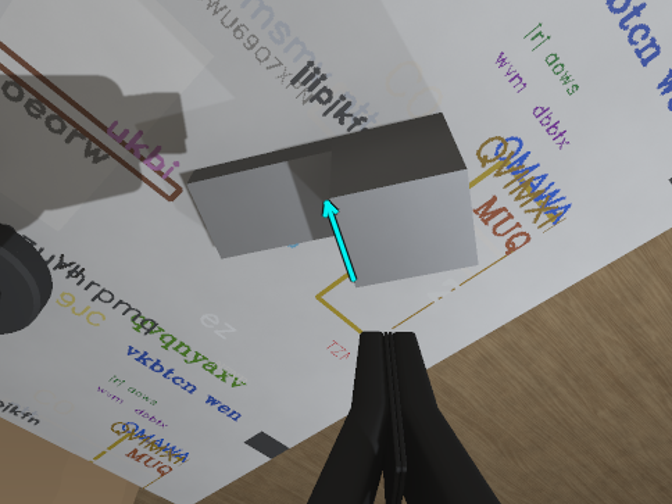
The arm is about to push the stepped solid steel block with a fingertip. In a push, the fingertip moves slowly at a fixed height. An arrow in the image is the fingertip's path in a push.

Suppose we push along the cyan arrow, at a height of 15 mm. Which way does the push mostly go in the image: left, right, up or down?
up

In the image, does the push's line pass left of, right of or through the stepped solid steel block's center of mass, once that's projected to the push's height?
Left of it

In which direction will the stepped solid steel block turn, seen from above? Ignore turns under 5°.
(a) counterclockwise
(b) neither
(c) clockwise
c
